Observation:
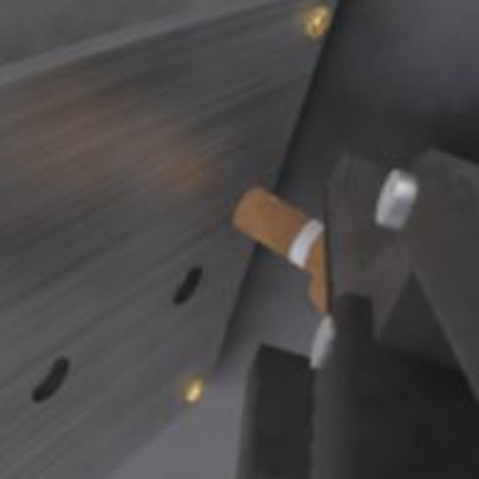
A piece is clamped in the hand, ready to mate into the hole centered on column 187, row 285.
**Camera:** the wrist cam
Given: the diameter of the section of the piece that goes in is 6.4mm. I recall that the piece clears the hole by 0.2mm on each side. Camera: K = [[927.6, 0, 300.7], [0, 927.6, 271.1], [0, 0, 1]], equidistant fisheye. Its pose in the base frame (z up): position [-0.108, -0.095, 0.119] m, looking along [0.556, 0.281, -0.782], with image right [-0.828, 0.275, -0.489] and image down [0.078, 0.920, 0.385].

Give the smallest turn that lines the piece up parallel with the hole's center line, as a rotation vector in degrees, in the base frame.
[0, 0, 0]
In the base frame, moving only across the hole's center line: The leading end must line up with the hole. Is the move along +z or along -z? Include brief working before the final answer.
Move down in the image ≈ 14.2 mm, along [0.49, 0.63, 0.61]
Move farther from the camera ≈ 5.3 mm, along [0.37, 0.48, -0.80]
z: 14.2 × 0.61 + 5.3 × -0.8 = 4.4 mm
Final answer: +z
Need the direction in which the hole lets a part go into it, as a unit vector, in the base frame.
[0.79, -0.62, 0.00]
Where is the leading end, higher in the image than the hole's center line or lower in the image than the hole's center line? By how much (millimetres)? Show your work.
Leading end at (246, 206), hole at (187, 285)
Gap along the axis ≈ 3.2 mm
Pushed straight in, it lands at (228, 195)
Its miss has a component of 97.8 px up in the image
Scale that way ≈ 6.89 px/mm
Offset = 97.8 / 6.89 = 14.2 mm
Final answer: 14.2 mm higher
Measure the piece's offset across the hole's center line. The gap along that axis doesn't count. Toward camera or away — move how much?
5.3 mm away from the camera.
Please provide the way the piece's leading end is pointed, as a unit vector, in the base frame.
[0.79, -0.62, 0.00]
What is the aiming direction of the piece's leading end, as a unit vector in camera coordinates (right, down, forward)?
[-0.82, -0.50, 0.27]
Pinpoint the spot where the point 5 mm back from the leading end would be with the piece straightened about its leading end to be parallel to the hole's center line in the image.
(275, 223)
